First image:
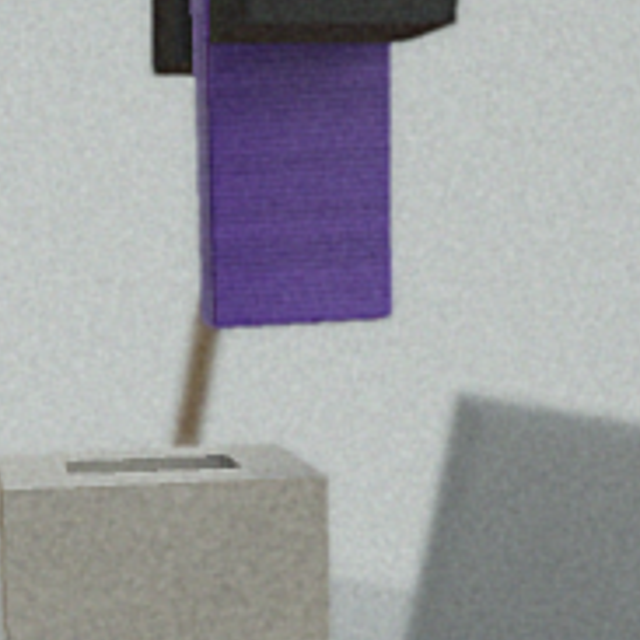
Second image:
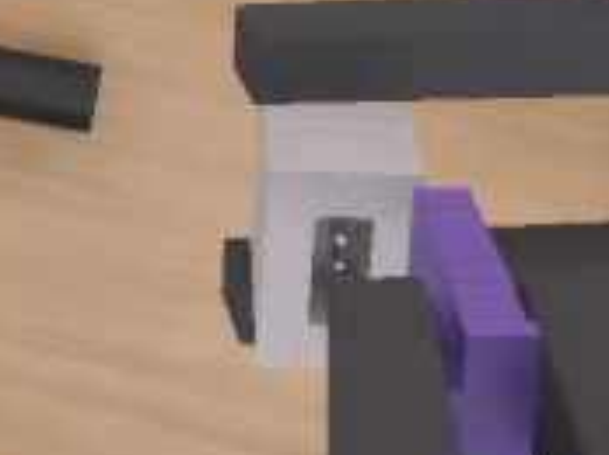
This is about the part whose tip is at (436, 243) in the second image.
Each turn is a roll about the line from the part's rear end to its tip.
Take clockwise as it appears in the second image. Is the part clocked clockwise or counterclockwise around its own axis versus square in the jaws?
clockwise
